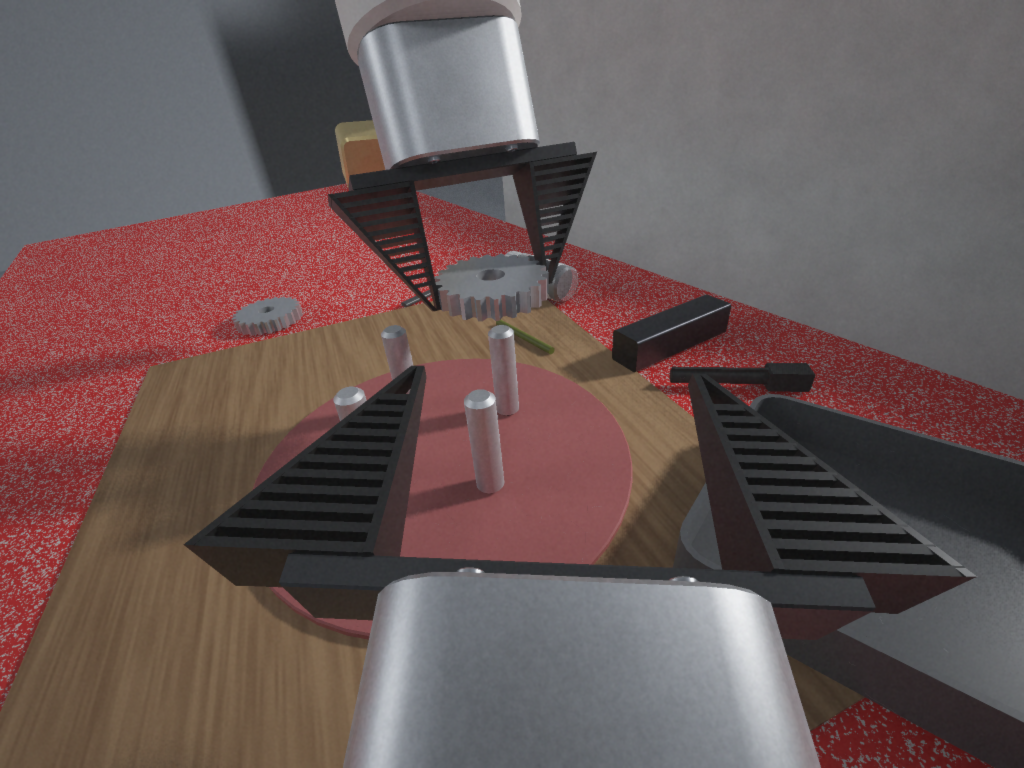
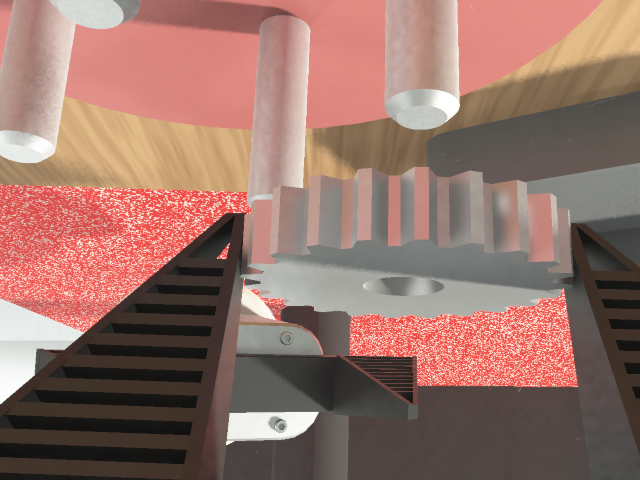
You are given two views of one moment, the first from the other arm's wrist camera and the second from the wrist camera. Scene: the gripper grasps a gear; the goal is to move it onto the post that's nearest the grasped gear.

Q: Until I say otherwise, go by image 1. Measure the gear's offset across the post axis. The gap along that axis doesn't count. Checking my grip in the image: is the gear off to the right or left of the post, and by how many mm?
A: Left, 2 mm
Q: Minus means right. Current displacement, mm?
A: 2 mm
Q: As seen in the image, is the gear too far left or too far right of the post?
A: Too far left
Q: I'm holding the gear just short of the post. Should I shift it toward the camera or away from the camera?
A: I should shift it away from the camera.
